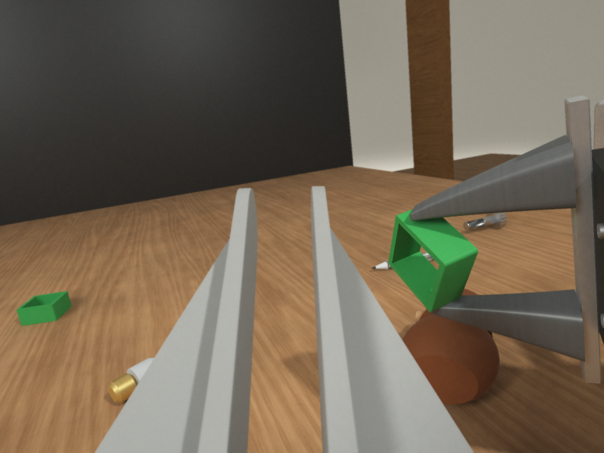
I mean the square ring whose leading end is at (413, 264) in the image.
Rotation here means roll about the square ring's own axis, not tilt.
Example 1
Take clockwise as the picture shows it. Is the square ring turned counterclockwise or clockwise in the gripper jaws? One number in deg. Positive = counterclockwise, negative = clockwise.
-29

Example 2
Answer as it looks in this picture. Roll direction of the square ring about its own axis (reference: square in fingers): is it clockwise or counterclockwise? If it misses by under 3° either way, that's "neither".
clockwise

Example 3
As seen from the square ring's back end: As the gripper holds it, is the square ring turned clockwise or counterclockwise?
counterclockwise

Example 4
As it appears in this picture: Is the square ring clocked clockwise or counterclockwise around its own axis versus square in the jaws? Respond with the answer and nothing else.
clockwise
